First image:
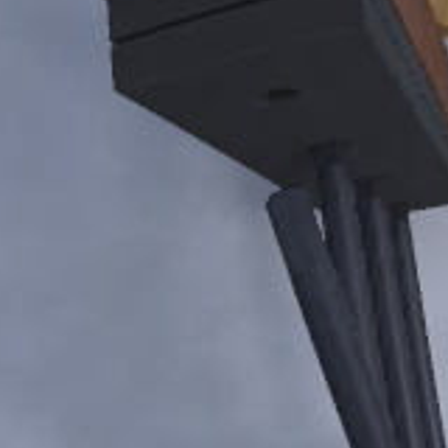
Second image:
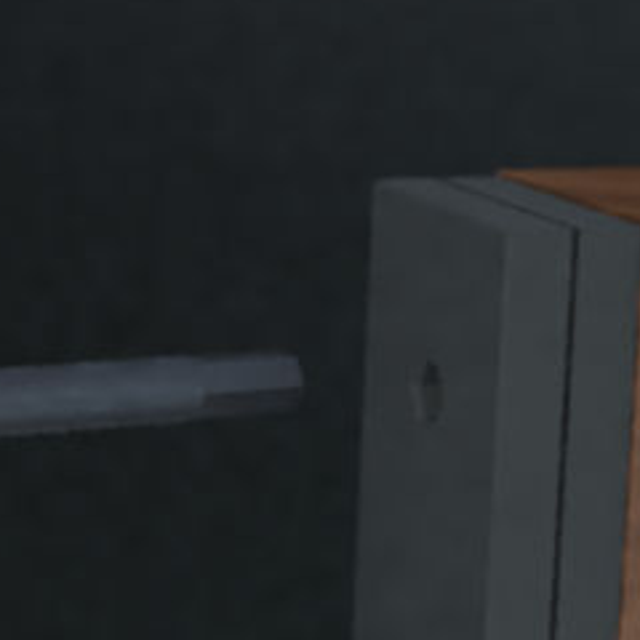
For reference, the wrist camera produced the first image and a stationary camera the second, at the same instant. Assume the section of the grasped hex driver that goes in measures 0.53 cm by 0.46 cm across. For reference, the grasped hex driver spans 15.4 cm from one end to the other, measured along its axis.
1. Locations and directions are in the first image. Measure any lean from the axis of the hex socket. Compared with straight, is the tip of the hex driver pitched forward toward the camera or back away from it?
The tip is pitched back away from the camera.

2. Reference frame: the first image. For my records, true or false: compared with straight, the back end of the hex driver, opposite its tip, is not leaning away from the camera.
True

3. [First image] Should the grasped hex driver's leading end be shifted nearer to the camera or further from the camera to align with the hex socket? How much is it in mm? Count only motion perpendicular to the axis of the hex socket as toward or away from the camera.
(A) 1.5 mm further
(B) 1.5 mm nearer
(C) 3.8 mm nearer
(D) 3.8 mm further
A

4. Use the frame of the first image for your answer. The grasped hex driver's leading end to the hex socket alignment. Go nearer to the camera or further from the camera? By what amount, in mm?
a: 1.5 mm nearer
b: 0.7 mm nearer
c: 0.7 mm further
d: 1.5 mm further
d

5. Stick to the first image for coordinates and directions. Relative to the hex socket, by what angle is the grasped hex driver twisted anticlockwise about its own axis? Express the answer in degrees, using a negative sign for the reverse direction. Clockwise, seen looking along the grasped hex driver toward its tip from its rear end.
0

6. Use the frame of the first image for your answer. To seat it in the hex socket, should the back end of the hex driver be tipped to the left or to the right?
left

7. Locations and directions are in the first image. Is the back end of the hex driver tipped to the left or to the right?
right
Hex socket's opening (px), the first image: (275, 97)
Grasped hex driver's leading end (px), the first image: (284, 193)
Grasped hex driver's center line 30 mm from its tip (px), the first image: (368, 431)
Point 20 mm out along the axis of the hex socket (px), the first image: (296, 255)
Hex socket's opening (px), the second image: (426, 392)
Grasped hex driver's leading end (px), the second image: (289, 380)
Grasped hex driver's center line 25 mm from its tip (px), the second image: (27, 400)
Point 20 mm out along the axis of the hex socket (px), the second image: (206, 401)
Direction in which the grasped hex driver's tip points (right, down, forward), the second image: [0.86, -0.09, 0.51]
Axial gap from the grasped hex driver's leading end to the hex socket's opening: 12.6 mm
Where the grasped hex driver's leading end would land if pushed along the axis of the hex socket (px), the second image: (427, 374)
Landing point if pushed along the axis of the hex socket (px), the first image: (271, 94)
